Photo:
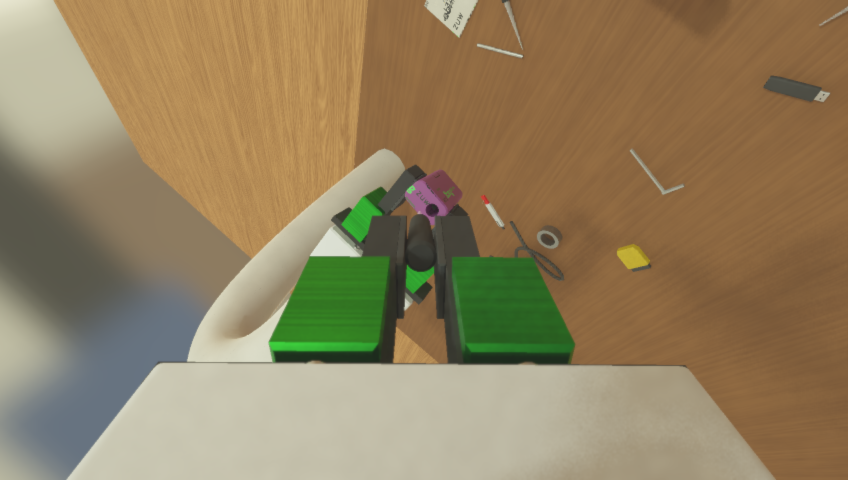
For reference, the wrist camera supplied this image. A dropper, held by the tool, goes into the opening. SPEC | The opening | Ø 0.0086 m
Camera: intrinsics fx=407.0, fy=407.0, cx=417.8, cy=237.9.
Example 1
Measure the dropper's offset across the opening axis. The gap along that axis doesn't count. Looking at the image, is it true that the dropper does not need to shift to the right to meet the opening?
No
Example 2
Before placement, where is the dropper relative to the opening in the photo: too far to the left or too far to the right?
It's too far to the left.
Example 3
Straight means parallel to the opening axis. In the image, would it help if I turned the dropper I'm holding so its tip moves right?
Yes
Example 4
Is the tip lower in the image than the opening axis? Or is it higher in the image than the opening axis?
higher
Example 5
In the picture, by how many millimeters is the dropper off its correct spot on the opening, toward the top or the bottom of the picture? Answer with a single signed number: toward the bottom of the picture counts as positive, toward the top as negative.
-3.1 mm
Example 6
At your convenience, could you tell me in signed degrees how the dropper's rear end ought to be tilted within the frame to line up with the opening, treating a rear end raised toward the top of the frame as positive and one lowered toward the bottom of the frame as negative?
-7°
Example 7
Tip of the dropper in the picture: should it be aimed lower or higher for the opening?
higher
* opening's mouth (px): (432,210)
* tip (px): (419,211)
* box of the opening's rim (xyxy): [425, 203, 438, 216]
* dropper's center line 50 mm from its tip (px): (420,222)
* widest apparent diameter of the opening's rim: 14 px
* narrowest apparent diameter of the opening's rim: 13 px
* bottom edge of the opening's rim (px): (432,216)
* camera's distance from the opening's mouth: 25.6 cm
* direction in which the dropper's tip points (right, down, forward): [0.00, -0.16, 0.99]
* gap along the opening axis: 20.0 mm
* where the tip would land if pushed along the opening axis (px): (428,205)
